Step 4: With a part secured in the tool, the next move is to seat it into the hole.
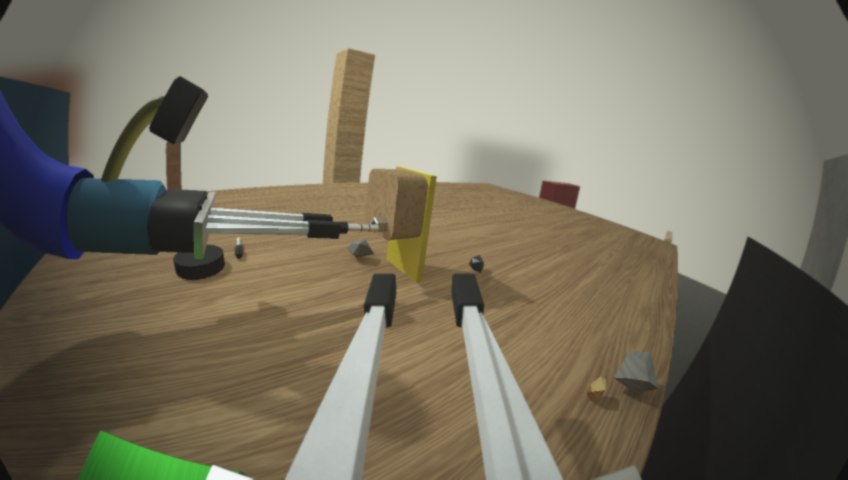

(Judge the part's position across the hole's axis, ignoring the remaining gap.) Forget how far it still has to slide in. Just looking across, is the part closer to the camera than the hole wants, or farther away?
closer
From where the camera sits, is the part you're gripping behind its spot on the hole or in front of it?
In front
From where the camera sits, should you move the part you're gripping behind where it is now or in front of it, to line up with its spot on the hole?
Behind
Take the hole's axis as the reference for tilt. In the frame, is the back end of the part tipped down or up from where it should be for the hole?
up
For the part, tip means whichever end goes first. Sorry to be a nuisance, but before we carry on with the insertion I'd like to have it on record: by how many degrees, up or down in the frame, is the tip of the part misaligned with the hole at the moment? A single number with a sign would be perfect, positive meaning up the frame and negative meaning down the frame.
-5°
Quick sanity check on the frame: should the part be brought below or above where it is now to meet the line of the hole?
Above
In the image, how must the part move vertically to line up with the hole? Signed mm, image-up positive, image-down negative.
+3.2 mm
